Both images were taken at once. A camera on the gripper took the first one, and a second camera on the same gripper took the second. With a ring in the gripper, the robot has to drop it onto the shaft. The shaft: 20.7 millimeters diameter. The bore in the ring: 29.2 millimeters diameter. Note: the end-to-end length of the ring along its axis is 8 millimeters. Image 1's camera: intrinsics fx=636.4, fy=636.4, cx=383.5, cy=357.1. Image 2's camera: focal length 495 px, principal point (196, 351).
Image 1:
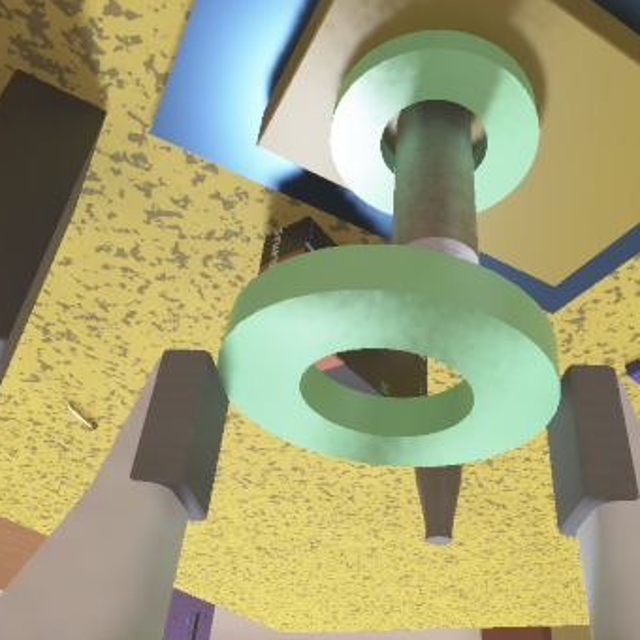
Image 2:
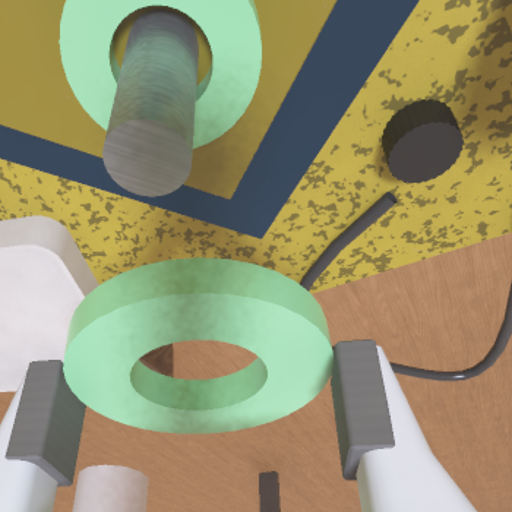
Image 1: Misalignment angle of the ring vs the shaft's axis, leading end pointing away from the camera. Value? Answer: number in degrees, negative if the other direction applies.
0
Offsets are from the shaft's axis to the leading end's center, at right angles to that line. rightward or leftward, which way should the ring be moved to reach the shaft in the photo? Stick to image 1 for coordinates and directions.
rightward
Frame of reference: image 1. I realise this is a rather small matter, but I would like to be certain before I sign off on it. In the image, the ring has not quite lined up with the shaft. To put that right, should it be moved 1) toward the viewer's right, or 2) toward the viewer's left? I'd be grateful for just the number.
1
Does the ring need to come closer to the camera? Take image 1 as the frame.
No.
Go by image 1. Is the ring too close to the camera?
Yes.
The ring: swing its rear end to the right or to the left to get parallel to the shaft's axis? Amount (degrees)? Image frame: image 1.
right, 3 degrees
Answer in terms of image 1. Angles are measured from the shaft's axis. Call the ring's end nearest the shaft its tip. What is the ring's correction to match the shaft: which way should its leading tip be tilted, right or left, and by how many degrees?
Left, 3 degrees
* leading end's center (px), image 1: (390, 355)
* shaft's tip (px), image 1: (434, 268)
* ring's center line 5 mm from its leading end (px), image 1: (388, 380)
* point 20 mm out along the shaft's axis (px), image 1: (435, 338)
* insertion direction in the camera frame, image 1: [0.04, -0.84, 0.55]
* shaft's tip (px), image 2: (147, 160)
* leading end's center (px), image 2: (197, 346)
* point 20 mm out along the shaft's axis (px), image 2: (138, 220)
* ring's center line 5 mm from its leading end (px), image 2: (198, 365)
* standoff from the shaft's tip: 38.9 mm
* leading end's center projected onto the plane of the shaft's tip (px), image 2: (202, 224)
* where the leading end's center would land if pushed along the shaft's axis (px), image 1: (396, 199)
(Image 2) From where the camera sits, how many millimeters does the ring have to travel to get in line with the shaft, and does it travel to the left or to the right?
15.0 mm, to the left
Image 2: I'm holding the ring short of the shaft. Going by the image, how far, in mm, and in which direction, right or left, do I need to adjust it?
15.0 mm, left
